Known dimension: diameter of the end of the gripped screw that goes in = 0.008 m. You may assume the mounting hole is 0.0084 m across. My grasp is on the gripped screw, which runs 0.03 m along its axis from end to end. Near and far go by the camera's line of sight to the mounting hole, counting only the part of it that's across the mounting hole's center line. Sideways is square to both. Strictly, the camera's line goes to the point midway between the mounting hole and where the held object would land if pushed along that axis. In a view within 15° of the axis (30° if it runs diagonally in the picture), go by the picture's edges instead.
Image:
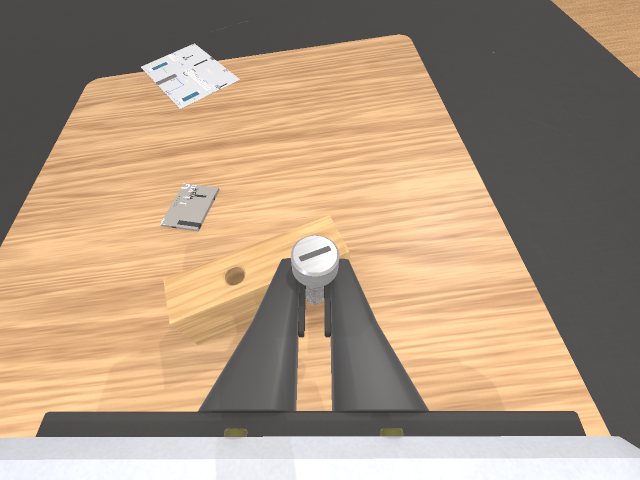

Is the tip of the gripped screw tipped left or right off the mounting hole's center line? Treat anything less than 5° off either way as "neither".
left
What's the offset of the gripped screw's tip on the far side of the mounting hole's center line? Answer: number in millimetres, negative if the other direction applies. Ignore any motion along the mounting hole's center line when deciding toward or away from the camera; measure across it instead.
-25.7
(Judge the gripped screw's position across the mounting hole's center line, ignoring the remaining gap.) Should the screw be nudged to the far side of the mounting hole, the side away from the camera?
Yes
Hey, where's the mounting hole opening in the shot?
(234, 275)
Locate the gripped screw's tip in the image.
(314, 295)
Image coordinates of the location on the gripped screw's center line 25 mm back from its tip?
(315, 261)
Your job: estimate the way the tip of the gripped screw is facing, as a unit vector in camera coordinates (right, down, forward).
[-0.02, 0.57, 0.82]
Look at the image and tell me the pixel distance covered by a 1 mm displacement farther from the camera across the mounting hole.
2.0
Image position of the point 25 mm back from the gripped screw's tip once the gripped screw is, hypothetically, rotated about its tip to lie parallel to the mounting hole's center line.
(306, 263)
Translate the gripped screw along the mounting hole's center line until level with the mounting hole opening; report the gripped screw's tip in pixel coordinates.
(315, 297)
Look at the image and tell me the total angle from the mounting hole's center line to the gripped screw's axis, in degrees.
6°
